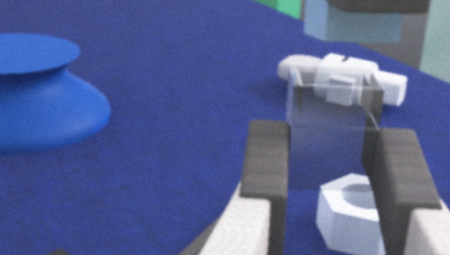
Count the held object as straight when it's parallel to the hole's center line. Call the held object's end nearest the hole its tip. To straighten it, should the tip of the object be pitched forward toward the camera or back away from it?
The tip should be pitched back away from the camera.

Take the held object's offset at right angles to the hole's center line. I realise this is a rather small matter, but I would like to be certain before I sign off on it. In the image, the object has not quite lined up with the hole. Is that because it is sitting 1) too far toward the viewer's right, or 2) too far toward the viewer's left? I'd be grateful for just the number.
1

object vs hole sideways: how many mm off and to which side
3 mm, right

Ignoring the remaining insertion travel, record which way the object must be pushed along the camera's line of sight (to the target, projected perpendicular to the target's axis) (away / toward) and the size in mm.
Away, 37 mm
